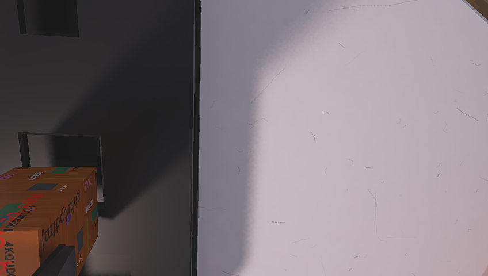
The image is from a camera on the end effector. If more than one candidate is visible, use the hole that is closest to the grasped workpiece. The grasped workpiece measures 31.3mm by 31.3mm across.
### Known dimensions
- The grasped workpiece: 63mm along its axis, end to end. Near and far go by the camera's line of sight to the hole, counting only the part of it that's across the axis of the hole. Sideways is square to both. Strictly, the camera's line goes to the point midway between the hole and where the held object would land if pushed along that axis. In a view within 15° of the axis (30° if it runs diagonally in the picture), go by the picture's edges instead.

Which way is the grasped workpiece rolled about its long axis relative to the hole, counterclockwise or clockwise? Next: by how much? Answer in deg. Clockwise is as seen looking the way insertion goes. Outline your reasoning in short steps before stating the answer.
Across its tip, its midline runs from [20, 202] to [96, 201]
Matched to the hole, that would run from [20, 203] to [96, 201]
So it's rolled about 0°
So: 0°

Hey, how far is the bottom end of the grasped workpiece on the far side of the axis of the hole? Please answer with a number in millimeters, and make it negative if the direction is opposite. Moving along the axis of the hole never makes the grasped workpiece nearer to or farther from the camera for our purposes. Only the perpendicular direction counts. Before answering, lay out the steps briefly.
Tip at [58, 202], hole at [63, 171]
Gap along the axis ≈ 5.5 mm
Pushed straight in, it lands at [65, 196]
Its miss has a component of 16.7 px away from the camera
Scale that way ≈ 2.08 px/mm
Offset = 16.7 / 2.08 = 8.0 mm
So: 8.0

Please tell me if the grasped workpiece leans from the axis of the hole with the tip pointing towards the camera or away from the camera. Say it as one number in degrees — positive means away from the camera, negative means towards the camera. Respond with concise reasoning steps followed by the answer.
Tip at [58, 202]
30 mm back along its center line: [29, 232]
If it were straight, that would be at [16, 241]
The difference has a component of 14.7 px towards the camera
At about 2.57 px/mm, that's 14.7 / 2.57 = 5.7 mm
Its back end leans asin(5.7 / 30) = 11° that way, so its tip points away from the camera
So: 11

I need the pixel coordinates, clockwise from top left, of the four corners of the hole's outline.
[20, 134], [98, 137], [102, 206], [29, 204]

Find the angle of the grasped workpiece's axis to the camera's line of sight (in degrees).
26°

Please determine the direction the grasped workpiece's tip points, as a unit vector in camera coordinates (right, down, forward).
[-0.19, -0.17, 0.97]

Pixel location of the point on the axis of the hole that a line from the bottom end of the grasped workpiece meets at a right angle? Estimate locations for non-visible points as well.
[56, 176]
